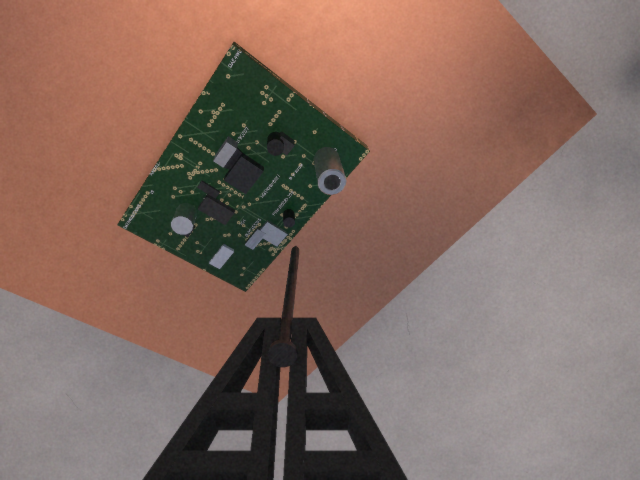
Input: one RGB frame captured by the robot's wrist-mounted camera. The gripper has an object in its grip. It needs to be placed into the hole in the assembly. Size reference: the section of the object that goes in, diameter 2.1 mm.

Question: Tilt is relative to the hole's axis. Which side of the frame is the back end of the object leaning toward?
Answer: Left

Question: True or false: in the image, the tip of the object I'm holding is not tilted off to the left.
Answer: True

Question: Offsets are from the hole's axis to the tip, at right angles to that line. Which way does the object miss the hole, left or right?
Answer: left

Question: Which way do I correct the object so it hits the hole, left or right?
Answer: right

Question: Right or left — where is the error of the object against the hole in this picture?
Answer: Left

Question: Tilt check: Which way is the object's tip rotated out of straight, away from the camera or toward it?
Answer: The tip is rotated 13° away from the camera.

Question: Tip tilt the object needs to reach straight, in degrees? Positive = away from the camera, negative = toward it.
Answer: -13°

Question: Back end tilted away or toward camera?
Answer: toward

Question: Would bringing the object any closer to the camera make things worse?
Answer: No

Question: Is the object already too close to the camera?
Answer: No

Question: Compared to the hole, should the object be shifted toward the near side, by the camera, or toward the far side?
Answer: Toward the near side, 8.1 mm.
